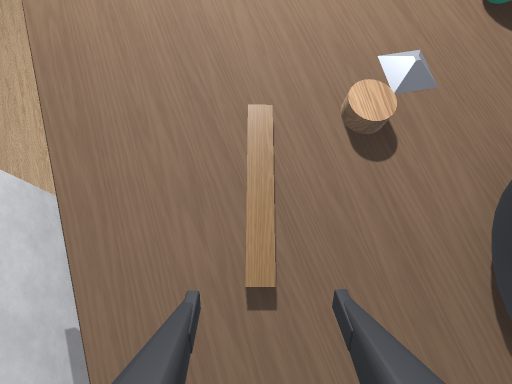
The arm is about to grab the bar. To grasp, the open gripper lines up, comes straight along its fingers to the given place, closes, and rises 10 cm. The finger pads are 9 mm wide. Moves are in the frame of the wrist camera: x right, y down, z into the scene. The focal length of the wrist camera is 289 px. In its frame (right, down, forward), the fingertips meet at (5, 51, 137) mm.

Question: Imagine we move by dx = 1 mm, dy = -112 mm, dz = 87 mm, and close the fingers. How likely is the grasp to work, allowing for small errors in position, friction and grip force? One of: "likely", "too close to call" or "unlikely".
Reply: unlikely

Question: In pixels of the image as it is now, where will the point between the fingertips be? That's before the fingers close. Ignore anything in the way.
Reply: (264, 112)

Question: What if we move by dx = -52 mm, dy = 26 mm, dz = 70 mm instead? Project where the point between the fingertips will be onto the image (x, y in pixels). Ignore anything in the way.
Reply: (191, 298)

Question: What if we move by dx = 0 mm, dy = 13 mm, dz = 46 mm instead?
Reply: (264, 292)

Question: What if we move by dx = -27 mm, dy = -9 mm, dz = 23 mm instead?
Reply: (217, 268)

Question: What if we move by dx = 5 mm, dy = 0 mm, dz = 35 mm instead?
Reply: (273, 277)

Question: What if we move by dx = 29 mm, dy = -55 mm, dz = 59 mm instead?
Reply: (306, 185)

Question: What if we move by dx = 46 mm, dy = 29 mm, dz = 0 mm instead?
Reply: (364, 359)

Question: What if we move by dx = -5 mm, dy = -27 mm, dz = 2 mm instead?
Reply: (256, 242)

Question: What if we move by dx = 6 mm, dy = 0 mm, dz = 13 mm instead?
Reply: (276, 289)
